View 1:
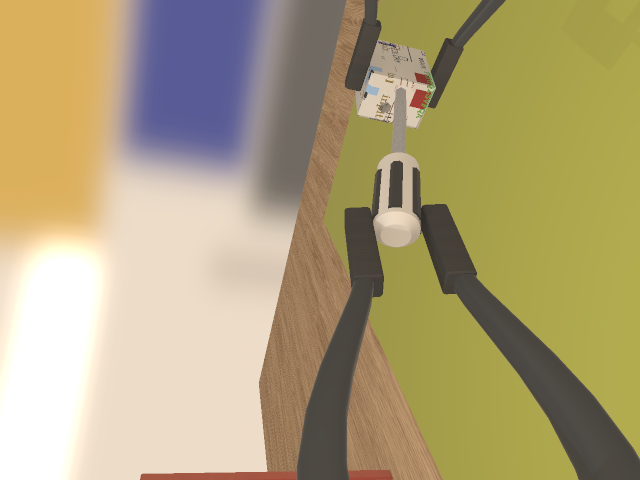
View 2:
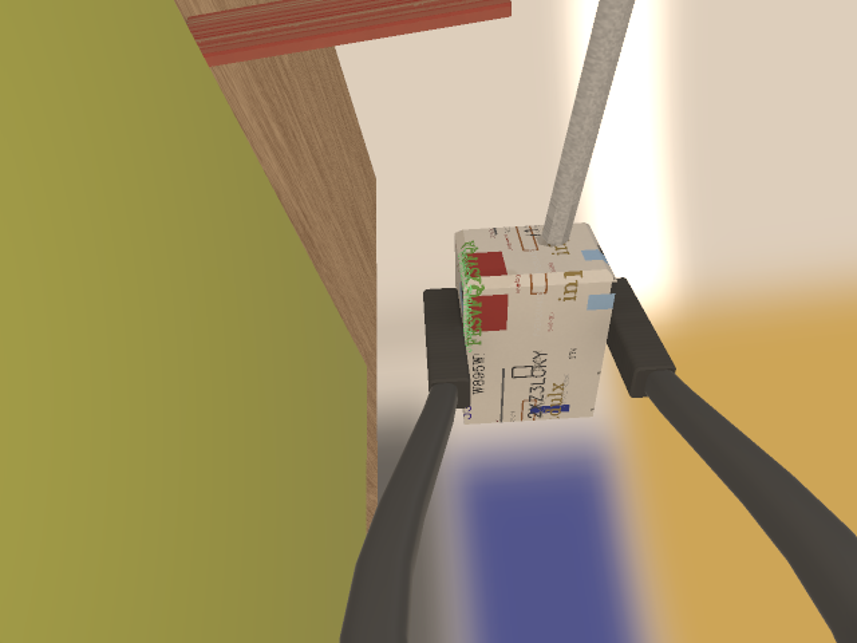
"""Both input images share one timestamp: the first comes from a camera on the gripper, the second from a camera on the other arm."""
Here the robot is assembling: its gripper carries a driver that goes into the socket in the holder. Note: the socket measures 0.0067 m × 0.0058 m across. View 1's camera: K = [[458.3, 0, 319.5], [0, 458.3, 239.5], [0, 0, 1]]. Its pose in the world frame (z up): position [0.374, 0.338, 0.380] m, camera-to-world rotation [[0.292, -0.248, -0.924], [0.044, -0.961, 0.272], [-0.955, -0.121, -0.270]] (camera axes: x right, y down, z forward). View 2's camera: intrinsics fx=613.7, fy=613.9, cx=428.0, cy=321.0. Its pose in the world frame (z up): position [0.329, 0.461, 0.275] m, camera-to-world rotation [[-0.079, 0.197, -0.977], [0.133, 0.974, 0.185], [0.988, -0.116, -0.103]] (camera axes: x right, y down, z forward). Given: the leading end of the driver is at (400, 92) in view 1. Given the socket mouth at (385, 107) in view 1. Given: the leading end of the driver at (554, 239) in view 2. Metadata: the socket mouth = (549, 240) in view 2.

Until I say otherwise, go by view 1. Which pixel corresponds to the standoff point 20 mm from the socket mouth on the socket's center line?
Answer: (388, 128)
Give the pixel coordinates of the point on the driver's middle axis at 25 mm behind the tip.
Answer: (399, 117)
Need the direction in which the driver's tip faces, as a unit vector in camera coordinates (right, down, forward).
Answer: [0.14, -0.68, 0.72]
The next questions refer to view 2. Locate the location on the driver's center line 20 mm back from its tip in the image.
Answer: (577, 151)
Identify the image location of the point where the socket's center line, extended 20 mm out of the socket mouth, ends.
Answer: (556, 162)
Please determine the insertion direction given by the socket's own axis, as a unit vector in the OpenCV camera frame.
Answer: [0.04, 0.78, 0.62]
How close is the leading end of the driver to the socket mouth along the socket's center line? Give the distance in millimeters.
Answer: 9 mm
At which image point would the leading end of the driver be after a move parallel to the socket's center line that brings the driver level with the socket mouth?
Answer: (551, 273)
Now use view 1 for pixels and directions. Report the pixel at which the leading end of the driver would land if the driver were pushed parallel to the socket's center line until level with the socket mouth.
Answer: (398, 83)
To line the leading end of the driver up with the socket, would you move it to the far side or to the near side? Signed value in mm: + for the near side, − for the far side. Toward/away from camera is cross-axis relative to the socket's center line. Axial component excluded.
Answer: -11
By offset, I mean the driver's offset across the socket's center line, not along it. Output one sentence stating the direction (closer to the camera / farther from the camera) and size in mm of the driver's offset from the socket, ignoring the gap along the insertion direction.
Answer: The driver is 11 mm closer to the camera.
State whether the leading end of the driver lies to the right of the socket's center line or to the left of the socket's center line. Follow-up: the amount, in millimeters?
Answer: 9 mm right
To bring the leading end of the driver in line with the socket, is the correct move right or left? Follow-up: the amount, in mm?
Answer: 9 mm left
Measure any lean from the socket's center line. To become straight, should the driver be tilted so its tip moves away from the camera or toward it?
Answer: It should be tilted so its tip moves toward the camera.
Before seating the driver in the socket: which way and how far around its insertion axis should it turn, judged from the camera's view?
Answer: clockwise 15°
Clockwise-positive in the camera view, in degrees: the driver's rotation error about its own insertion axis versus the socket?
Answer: -15°
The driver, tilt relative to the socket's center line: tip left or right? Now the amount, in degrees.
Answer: 6 degrees right
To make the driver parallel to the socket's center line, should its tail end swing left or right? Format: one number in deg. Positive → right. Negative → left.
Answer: 6
